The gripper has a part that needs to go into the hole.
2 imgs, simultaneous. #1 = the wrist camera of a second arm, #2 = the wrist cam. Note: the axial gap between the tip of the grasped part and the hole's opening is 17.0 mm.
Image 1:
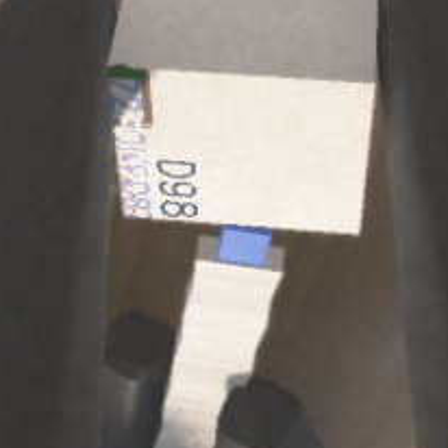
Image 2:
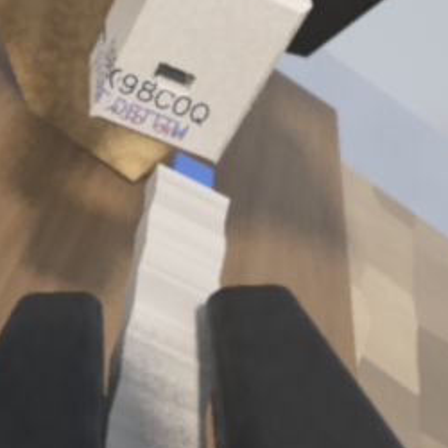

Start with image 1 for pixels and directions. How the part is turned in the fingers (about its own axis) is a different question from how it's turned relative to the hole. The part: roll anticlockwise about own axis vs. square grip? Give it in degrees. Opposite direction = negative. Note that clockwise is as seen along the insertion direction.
-28

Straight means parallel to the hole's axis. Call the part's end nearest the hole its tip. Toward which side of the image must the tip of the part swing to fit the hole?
Left

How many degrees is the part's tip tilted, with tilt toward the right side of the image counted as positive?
9°
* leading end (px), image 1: (248, 223)
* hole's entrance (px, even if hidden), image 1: (235, 90)
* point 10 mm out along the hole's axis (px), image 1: (236, 172)
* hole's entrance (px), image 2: (173, 79)
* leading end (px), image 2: (191, 168)
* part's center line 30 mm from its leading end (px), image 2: (163, 357)
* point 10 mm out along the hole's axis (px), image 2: (178, 127)
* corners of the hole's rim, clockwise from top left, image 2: (160, 63), (196, 78), (186, 95), (150, 80)
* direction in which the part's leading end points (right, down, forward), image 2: [0.12, -0.63, 0.76]
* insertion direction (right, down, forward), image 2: [-0.02, -0.70, 0.72]
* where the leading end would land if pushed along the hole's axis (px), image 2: (181, 83)
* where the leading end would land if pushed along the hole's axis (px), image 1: (249, 91)
